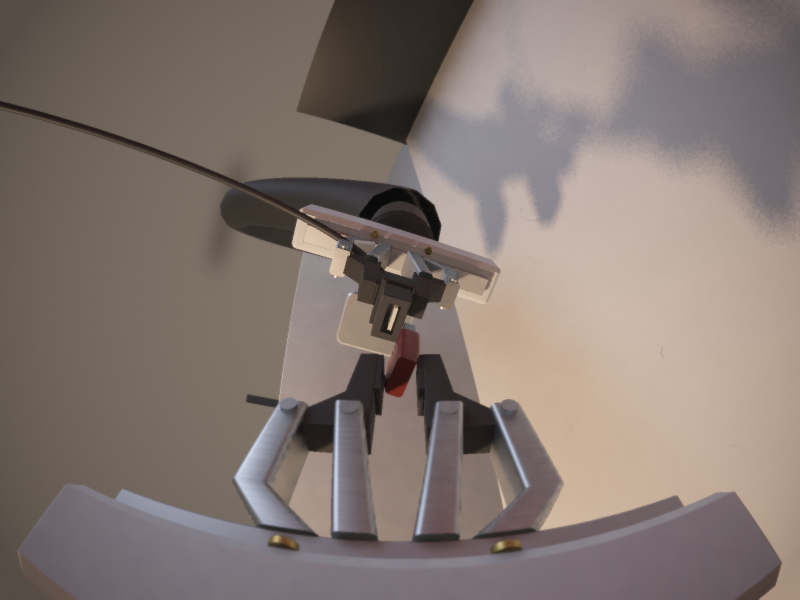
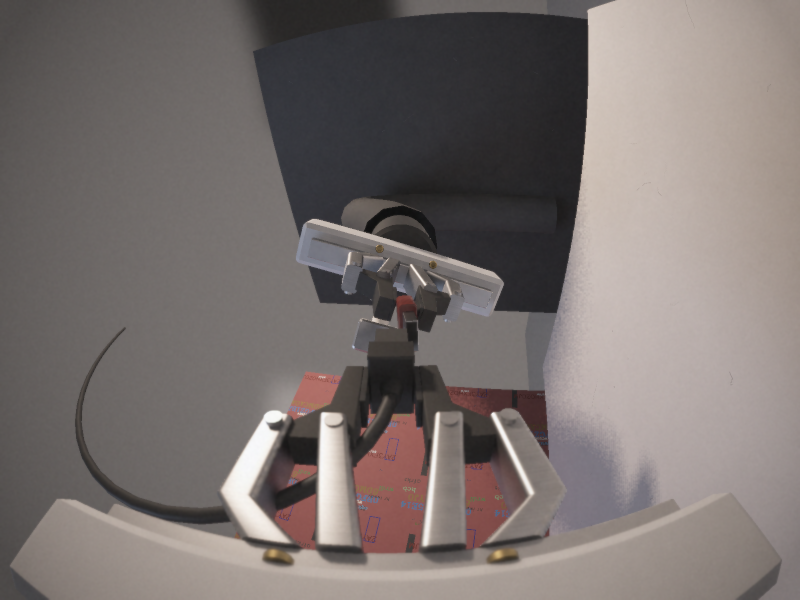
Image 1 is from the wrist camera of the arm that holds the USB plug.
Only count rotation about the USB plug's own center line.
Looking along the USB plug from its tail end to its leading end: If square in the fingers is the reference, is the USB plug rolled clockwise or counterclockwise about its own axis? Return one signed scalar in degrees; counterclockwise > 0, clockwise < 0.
-20
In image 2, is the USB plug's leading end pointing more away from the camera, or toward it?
toward
